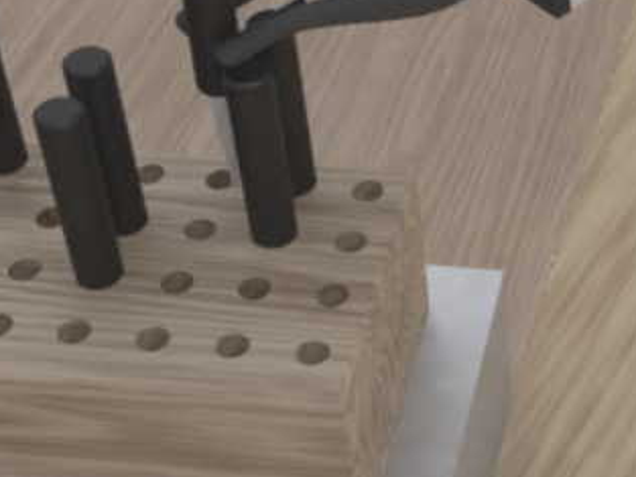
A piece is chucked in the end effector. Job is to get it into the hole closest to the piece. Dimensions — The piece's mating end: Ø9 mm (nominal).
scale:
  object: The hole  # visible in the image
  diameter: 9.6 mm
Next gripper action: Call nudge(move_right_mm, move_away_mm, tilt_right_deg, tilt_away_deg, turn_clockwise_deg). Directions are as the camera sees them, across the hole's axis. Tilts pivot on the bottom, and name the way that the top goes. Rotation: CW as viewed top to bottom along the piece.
nudge(-3.9, 6.4, -1, 9, 0)

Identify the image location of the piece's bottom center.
(236, 187)

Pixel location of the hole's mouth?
(221, 179)

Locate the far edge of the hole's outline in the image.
(219, 169)

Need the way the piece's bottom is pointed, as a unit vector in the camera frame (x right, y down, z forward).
[-0.05, 0.64, 0.76]

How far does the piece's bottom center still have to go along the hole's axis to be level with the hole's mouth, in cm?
0.13 cm

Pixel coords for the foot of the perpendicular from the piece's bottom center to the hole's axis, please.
(220, 176)

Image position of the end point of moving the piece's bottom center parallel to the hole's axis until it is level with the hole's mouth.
(236, 190)

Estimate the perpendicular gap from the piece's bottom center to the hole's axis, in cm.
0.75 cm
